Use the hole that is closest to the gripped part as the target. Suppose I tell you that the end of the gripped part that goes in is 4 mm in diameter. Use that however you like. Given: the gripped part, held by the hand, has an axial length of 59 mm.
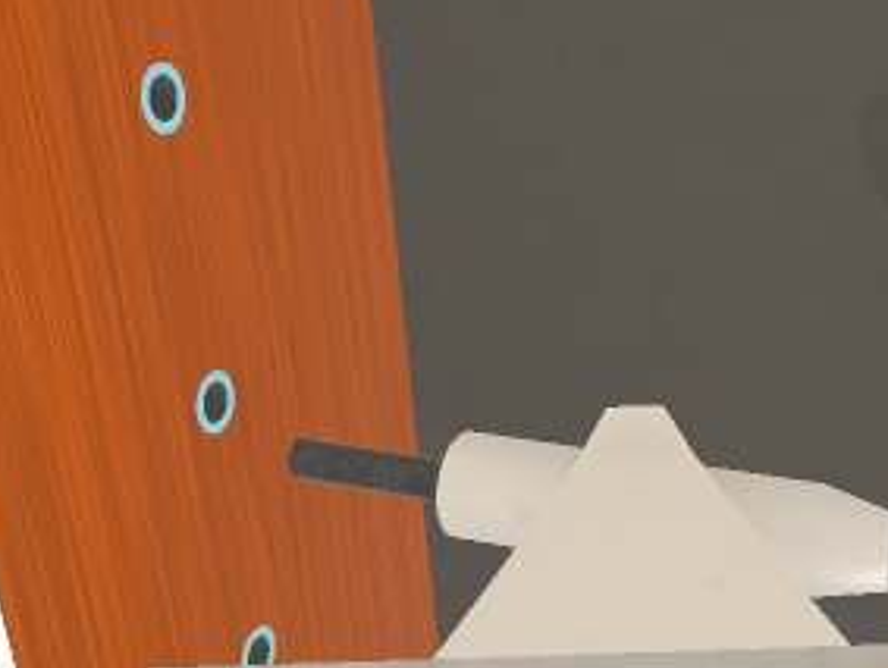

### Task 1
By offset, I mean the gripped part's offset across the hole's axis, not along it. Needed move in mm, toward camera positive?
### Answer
-7.0 mm

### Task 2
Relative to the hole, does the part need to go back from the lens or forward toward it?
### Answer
Back from the lens, 7.0 mm.

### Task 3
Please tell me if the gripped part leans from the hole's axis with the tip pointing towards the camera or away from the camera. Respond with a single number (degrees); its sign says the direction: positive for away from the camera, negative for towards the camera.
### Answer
2

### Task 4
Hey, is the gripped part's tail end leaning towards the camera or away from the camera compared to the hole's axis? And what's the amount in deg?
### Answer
2° towards

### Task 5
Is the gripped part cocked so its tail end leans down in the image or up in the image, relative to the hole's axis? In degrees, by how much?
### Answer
1° down

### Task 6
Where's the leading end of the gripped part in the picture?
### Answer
x=295, y=457

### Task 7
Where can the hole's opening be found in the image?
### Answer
x=215, y=402

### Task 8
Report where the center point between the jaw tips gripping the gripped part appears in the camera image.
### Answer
x=637, y=497

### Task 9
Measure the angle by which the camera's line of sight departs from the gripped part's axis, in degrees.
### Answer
57

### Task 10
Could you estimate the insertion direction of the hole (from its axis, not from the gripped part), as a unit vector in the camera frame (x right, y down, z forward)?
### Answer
[-0.95, -0.12, 0.28]

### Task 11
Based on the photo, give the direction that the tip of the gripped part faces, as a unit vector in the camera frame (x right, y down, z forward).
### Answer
[-0.94, -0.14, 0.31]

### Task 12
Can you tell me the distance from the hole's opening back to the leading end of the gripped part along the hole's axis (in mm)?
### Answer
14.2

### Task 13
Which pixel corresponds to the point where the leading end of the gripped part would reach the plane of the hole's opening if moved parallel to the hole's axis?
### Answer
x=168, y=440
